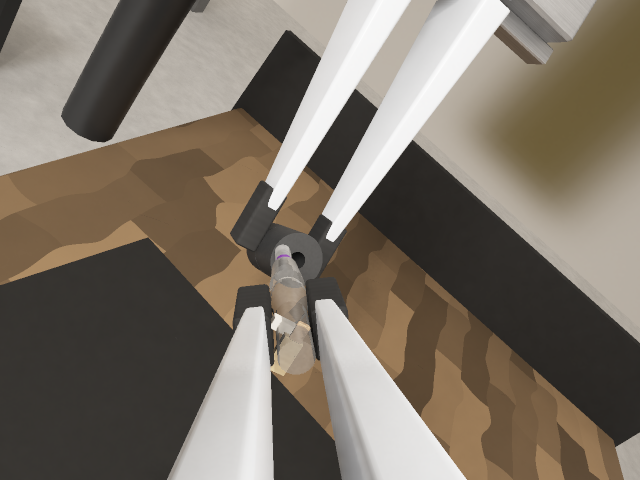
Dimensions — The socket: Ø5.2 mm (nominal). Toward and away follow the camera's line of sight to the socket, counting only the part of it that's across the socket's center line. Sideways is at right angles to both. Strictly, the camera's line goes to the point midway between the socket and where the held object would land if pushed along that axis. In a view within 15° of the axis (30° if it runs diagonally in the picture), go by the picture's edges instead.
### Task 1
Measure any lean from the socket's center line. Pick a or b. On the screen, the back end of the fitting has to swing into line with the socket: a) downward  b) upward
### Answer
b
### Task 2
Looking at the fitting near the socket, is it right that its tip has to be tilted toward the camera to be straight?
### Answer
Yes
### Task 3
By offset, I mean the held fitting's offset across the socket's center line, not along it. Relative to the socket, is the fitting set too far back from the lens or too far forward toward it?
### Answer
Too far forward toward the lens, 6.1 mm.
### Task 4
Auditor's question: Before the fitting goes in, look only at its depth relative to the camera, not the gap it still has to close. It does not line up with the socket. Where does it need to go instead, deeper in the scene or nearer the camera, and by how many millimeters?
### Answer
Deeper in the scene, 6.1 mm
